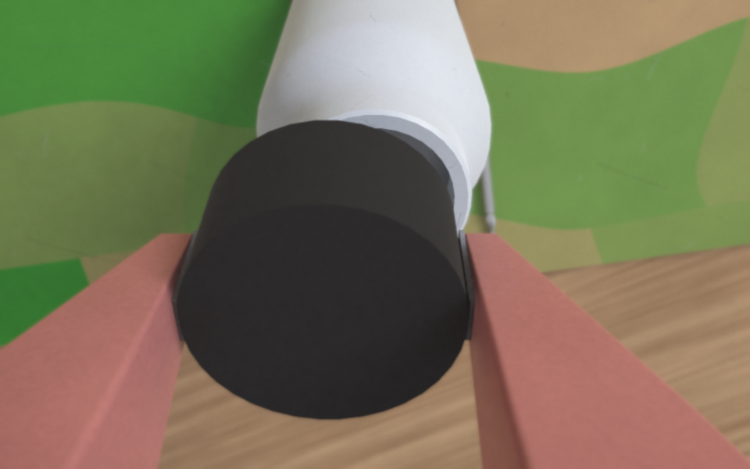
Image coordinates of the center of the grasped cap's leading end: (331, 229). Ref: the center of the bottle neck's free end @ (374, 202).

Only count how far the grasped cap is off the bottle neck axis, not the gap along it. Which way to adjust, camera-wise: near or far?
Far.
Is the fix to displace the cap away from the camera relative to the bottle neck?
Yes
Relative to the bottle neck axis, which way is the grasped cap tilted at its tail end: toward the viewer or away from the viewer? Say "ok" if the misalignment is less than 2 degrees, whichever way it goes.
away
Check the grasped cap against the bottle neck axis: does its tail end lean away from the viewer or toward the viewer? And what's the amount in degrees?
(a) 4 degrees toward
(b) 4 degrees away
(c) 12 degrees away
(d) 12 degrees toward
b
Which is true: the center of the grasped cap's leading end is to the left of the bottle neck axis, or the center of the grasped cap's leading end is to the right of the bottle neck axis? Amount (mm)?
6 mm left
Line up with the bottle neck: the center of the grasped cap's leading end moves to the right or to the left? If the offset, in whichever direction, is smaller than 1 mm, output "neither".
right
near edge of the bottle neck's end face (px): (379, 114)
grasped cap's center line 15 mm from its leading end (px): (325, 297)
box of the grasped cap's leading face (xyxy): [206, 119, 454, 319]
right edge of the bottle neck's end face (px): (467, 205)
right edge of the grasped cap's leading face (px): (454, 234)
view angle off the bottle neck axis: 30 degrees
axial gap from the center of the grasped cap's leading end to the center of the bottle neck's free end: 12 mm
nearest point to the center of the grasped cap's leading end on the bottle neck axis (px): (374, 241)
